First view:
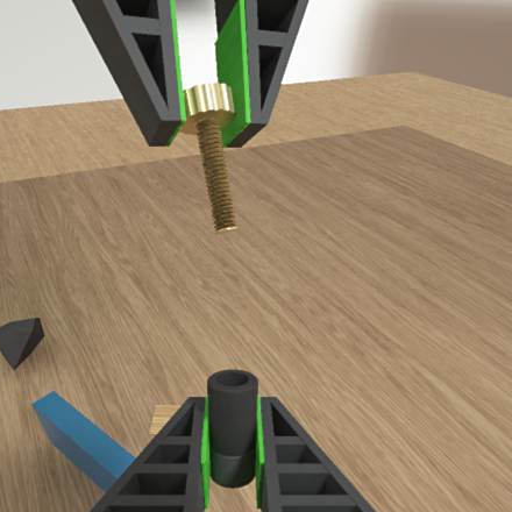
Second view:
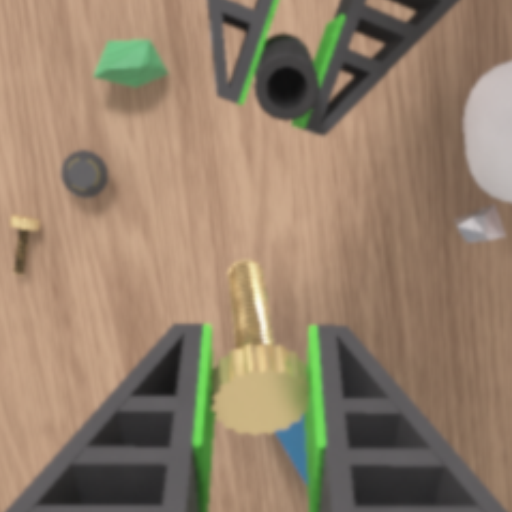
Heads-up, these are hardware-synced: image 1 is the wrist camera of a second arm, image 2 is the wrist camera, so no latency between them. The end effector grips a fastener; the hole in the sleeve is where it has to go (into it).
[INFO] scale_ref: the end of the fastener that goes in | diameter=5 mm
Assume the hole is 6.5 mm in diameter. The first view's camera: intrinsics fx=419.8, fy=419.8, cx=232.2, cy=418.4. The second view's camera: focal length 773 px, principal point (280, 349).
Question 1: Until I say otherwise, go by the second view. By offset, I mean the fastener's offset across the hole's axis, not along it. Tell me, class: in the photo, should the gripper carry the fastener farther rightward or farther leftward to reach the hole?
It should carry it farther rightward.
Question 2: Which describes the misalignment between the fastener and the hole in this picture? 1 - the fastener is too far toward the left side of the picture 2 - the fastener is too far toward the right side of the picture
1
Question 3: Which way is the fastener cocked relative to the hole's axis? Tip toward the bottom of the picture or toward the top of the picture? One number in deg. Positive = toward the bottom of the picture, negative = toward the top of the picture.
-16
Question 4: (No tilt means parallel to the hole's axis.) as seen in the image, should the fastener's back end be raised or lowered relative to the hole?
it should be raised.
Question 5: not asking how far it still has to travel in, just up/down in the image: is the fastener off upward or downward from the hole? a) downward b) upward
a
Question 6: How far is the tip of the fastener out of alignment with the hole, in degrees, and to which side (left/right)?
5 degrees, left
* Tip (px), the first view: (226, 231)
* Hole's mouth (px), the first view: (232, 379)
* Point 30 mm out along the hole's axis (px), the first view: (232, 210)
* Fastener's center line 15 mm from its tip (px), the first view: (212, 152)
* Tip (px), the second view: (245, 272)
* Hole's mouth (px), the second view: (286, 88)
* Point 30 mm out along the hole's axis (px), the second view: (293, 134)
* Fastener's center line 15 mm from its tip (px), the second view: (254, 347)
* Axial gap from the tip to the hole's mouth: 2.43 cm
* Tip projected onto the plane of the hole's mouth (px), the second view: (248, 215)
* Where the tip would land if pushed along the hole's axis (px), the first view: (227, 340)
